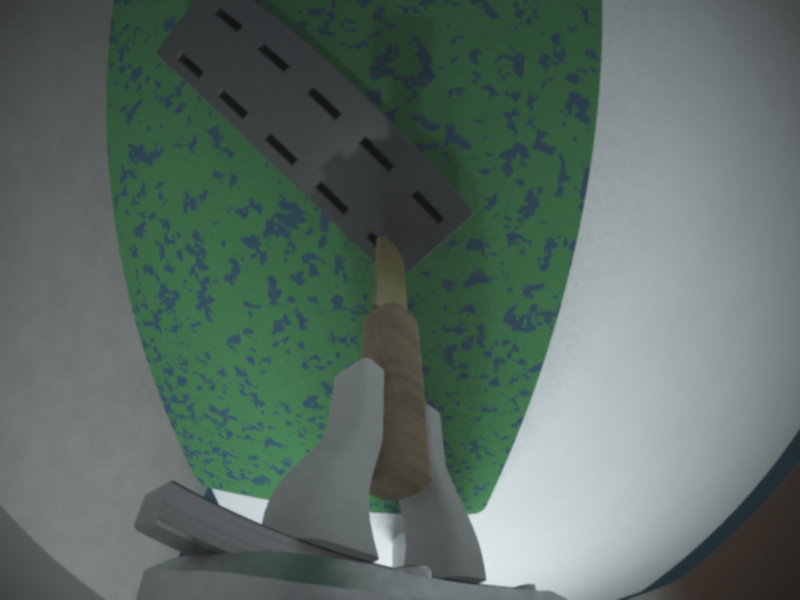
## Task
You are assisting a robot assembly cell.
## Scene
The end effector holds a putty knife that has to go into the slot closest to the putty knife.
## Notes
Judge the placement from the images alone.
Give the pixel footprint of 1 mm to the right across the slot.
2.1

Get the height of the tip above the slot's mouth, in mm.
1.5

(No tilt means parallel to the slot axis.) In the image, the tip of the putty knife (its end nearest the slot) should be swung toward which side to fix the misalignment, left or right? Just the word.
right

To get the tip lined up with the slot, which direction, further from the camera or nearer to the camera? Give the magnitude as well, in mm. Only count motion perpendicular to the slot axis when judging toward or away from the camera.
3.8 mm further

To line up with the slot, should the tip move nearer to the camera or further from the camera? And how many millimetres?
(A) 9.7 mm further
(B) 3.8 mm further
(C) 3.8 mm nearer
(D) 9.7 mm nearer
B

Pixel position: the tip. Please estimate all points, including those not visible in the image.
x=390, y=242

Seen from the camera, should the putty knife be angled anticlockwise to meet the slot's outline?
Yes

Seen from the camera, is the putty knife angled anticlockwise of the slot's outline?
No

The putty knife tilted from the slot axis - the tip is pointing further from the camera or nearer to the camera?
nearer

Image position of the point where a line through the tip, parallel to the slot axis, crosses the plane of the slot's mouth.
x=390, y=241

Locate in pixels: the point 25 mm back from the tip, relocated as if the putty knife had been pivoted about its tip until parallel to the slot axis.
x=389, y=260

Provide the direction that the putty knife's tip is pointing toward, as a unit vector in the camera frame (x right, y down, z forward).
[0.00, -0.56, 0.83]

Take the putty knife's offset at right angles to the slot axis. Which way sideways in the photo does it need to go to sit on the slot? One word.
left

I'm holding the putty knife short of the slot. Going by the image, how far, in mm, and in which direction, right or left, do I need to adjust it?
3.2 mm, left
